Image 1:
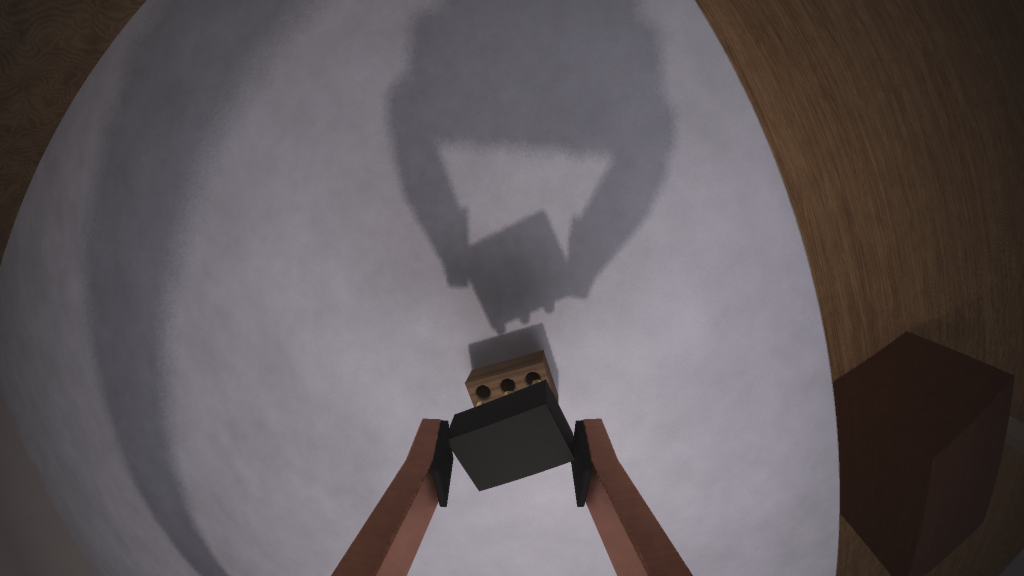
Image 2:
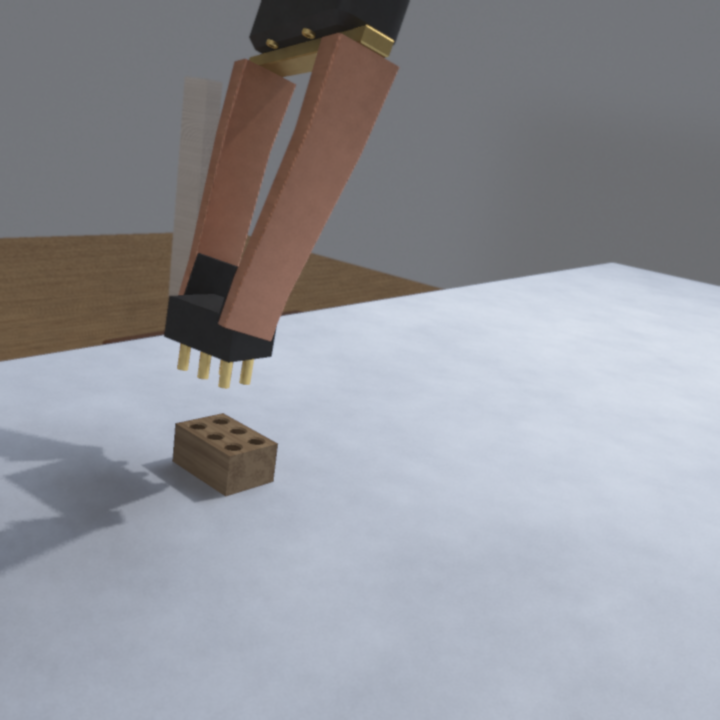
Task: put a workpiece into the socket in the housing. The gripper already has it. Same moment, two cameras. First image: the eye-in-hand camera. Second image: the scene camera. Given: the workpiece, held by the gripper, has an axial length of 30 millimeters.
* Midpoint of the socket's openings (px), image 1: [511, 397]
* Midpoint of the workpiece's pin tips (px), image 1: [515, 408]
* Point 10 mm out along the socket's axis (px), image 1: [509, 407]
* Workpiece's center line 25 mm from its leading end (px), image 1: [511, 443]
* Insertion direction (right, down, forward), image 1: [0.10, -0.16, 0.98]
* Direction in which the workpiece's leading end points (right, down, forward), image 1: [0.07, -0.22, 0.97]
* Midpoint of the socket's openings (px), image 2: [226, 433]
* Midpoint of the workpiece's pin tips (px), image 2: [213, 376]
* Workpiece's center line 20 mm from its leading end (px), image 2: [220, 329]
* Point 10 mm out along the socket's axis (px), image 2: [228, 411]
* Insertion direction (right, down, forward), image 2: [-0.14, 0.95, 0.29]
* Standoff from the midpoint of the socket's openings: 24.2 mm
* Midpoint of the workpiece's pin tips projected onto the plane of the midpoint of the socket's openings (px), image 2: [208, 430]
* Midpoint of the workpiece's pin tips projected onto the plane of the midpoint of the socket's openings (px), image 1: [520, 385]
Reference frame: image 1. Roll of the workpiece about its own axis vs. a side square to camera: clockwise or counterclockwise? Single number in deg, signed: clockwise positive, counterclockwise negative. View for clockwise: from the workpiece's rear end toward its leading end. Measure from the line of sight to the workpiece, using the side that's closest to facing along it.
-32
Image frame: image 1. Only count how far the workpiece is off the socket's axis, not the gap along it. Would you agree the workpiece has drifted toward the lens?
Yes
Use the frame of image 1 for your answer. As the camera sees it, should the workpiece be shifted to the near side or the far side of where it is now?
the far side
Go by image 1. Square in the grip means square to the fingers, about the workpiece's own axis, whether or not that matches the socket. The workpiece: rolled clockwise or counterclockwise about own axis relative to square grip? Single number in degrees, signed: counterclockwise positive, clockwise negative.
26
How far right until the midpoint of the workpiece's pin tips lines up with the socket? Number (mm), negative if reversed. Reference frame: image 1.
-2.7
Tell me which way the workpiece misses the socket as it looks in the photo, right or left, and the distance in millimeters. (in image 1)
Right, 2.7 millimeters
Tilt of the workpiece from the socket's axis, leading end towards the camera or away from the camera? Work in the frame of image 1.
Towards
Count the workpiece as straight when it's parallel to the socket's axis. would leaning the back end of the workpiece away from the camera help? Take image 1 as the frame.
no
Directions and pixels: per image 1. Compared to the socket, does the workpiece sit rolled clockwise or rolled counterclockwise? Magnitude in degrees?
Counterclockwise, 7°
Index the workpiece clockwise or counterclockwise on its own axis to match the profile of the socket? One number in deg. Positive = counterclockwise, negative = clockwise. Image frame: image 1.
-7
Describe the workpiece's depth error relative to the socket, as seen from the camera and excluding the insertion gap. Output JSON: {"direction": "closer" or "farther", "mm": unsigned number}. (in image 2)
{"direction": "farther", "mm": 1.4}
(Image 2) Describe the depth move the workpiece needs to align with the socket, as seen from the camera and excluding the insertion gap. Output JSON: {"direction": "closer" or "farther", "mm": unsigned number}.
{"direction": "closer", "mm": 1.4}
